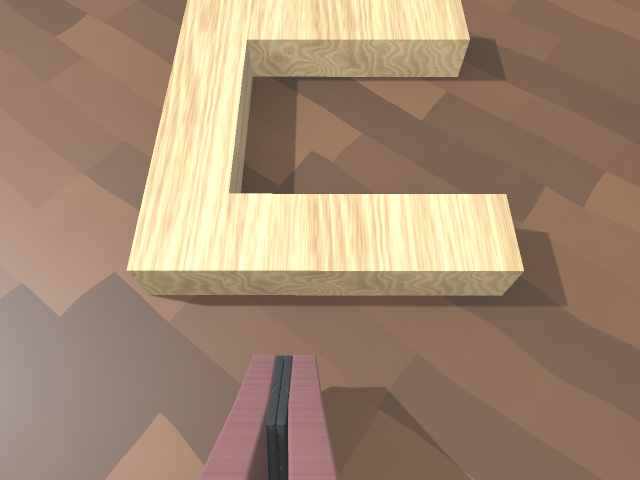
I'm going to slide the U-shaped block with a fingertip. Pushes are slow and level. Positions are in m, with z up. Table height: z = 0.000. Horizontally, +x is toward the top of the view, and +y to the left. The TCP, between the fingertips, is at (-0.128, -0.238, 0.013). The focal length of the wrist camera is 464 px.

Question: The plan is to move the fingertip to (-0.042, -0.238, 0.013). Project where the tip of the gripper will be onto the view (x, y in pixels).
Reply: (293, 151)

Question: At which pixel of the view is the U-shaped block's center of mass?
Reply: (295, 126)

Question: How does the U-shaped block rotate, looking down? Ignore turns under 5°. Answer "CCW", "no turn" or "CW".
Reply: no turn
